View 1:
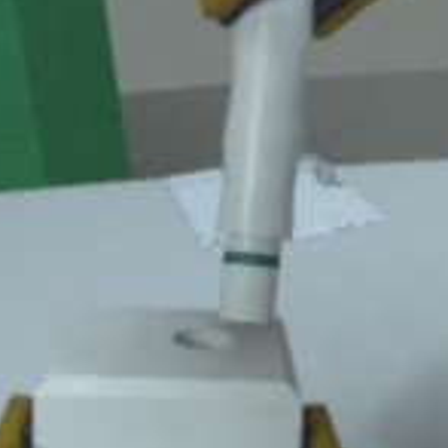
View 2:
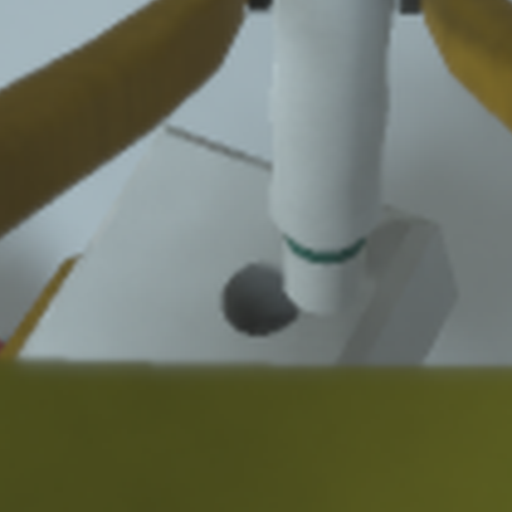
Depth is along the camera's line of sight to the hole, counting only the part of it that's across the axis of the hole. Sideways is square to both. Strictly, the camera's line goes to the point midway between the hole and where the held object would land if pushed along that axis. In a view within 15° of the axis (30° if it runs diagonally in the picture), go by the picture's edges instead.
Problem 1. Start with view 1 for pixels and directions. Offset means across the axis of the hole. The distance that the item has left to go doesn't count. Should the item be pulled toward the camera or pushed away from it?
pulled
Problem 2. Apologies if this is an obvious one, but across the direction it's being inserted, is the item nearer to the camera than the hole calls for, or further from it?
further
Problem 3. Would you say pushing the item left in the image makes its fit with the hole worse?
No
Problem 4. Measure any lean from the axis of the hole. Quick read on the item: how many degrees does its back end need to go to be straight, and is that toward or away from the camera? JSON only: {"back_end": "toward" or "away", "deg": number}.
{"back_end": "toward", "deg": 17}
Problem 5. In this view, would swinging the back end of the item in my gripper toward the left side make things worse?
No
